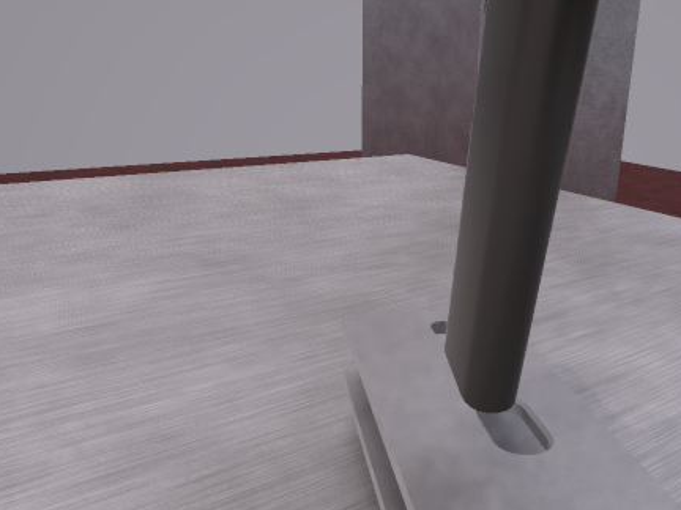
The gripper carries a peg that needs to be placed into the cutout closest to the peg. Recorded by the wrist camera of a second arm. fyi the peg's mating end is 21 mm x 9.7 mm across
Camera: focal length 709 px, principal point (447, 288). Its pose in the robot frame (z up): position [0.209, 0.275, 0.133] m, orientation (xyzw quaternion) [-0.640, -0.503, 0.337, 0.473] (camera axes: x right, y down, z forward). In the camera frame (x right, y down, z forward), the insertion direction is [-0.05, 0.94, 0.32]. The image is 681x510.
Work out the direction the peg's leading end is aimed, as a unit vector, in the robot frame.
[-0.28, 0.02, -0.96]

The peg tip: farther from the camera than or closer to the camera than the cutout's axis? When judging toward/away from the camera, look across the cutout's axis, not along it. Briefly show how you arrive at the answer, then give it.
Leading end at (479, 371), cutout at (511, 422)
Gap along the axis ≈ 12.9 mm
Pushed straight in, it lands at (474, 434)
Its miss has a component of 15.5 px closer to the camera
Scale that way ≈ 2.71 px/mm
Offset = 15.5 / 2.71 = 5.7 mm
Answer: Closer

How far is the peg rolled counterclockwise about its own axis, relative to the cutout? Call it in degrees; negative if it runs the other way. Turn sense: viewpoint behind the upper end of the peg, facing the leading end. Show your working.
Across its leading end, its midline runs from (452, 373) to (504, 368)
Matched to the cutout, that would run from (452, 373) to (504, 368)
So it's rolled about 0°
Answer: 0

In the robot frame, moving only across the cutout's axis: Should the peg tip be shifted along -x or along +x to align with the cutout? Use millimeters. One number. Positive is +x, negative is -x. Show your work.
Move right ≈ 6.6 mm, along [0.36, 0.93, 0.00]
Move farther from the camera ≈ 5.7 mm, along [-0.93, 0.36, 0.00]
x: 6.6 × 0.36 + 5.7 × -0.93 = -2.9 mm
Answer: -2.9

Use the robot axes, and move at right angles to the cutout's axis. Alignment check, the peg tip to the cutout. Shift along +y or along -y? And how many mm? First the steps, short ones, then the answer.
Move right ≈ 6.6 mm, along [0.36, 0.93, 0.00]
Move farther from the camera ≈ 5.7 mm, along [-0.93, 0.36, 0.00]
y: 6.6 × 0.93 + 5.7 × 0.36 = 8.2 mm
Answer: 8.2 mm +y

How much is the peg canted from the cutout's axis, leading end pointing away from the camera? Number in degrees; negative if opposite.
16

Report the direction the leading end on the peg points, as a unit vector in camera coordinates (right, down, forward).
[-0.10, 0.82, 0.57]

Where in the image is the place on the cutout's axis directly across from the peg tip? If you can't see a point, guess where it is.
(516, 360)
